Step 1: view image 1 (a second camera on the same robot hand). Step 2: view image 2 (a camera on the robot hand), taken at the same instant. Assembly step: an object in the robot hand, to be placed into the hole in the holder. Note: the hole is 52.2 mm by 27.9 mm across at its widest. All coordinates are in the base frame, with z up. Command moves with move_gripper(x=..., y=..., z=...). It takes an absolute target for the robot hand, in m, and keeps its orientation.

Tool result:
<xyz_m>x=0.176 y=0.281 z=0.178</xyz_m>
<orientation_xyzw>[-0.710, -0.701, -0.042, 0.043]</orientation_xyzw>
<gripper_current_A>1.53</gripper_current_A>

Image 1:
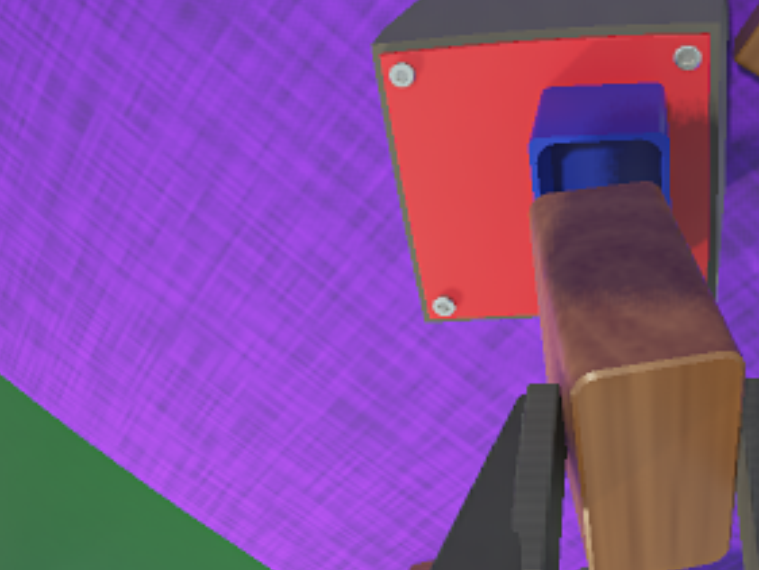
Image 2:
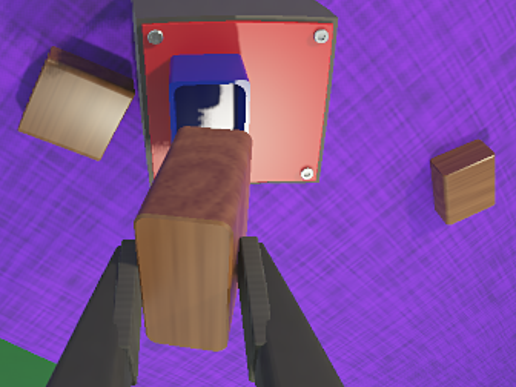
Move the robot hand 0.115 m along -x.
move_gripper(x=0.061, y=0.281, z=0.178)
